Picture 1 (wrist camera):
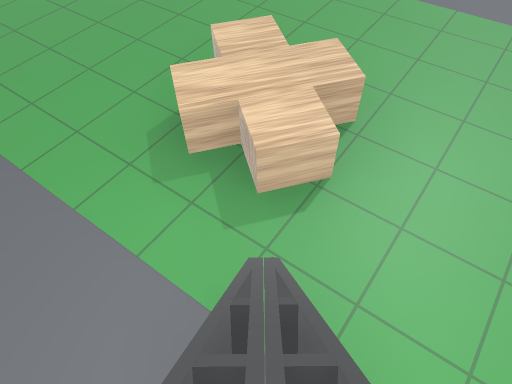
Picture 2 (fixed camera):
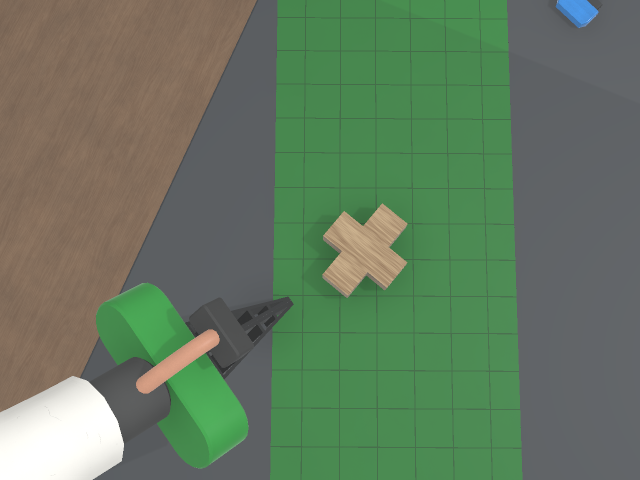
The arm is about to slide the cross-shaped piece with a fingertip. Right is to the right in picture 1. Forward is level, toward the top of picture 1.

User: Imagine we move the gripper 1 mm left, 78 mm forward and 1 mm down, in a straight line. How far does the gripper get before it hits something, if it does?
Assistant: About 37 mm
